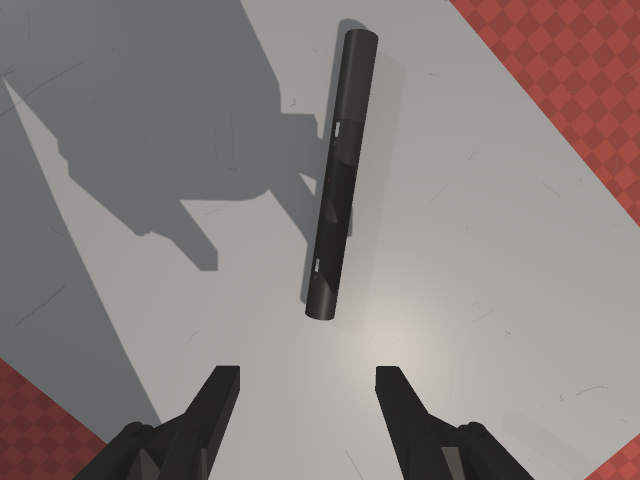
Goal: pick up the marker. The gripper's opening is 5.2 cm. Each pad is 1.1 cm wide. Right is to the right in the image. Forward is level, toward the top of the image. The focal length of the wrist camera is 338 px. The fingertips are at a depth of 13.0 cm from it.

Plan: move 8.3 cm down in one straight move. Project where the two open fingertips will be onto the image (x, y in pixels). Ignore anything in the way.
(267, 305) and (350, 306)

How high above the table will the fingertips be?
-2.2 cm

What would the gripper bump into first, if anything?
The table
